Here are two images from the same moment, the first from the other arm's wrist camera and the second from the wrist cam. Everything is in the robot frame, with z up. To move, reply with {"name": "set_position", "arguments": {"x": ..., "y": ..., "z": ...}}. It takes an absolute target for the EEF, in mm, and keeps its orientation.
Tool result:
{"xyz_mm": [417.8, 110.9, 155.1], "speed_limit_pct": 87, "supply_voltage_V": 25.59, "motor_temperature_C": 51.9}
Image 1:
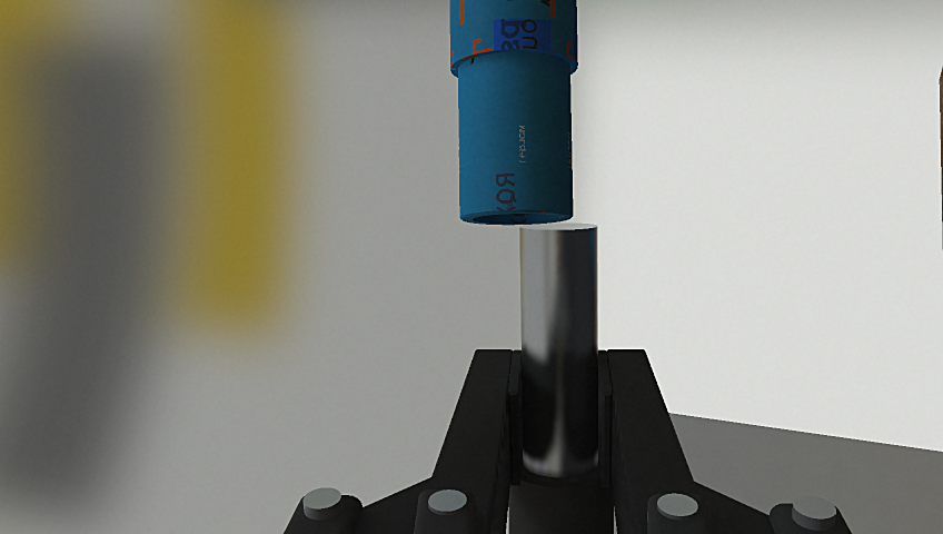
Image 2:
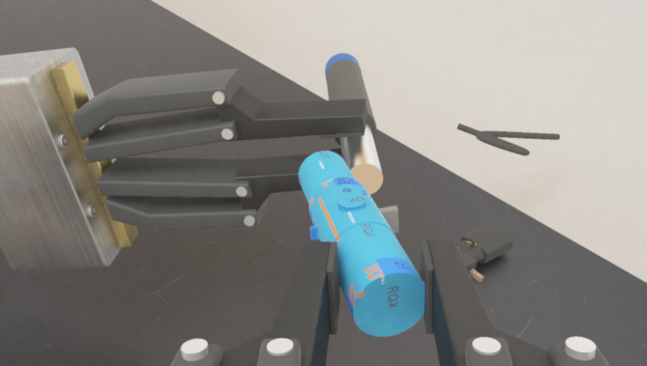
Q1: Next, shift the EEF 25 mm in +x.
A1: {"name": "set_position", "arguments": {"x": 442.8, "y": 110.9, "z": 155.1}}

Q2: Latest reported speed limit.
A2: 87%
